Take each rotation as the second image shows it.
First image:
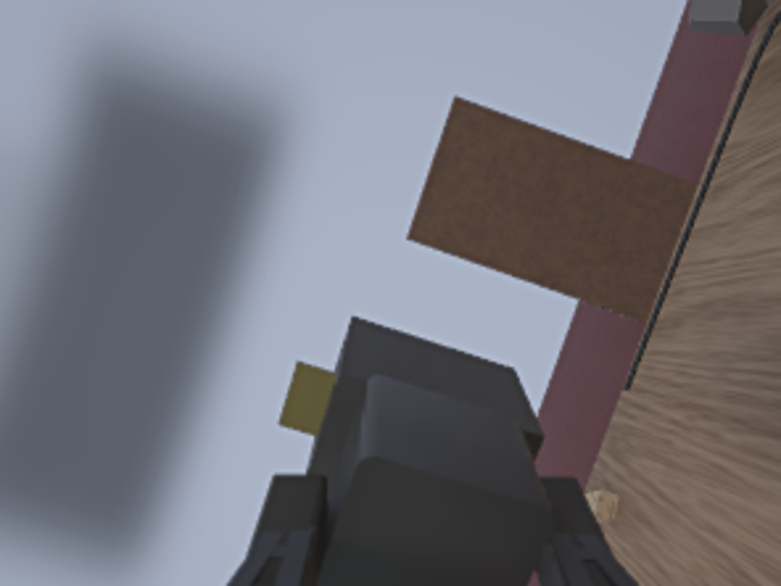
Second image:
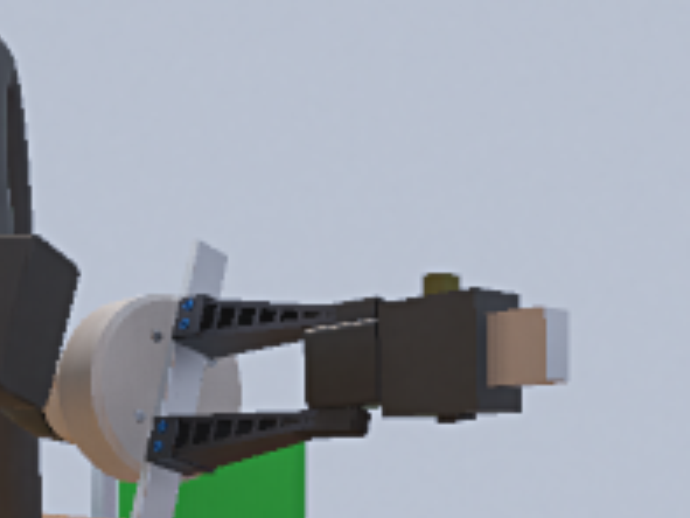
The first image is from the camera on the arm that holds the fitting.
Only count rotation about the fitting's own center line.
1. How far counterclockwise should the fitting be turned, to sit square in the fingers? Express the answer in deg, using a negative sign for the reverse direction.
-18
